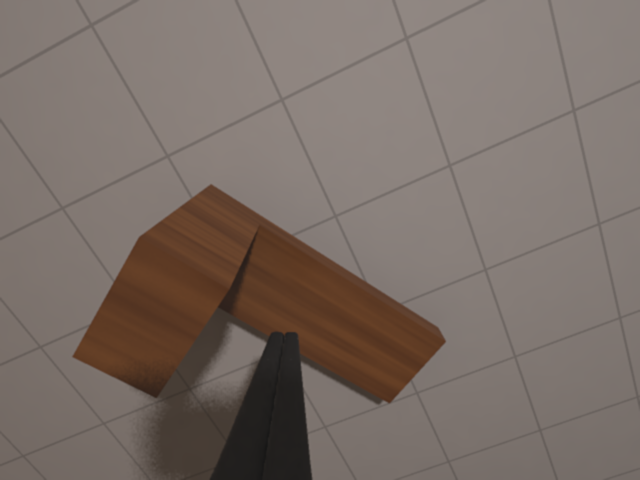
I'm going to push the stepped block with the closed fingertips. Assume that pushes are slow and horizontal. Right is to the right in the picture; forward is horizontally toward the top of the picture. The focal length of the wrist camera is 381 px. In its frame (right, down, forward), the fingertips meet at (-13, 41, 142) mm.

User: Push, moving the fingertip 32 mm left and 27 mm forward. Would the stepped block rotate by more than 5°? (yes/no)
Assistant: no
